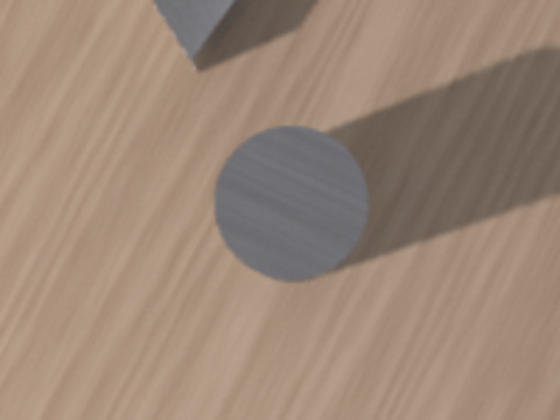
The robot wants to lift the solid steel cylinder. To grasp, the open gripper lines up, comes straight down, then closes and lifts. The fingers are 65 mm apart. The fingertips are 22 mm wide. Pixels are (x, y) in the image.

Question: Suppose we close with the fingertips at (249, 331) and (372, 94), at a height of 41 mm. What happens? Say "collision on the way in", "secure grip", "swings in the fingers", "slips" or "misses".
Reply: secure grip
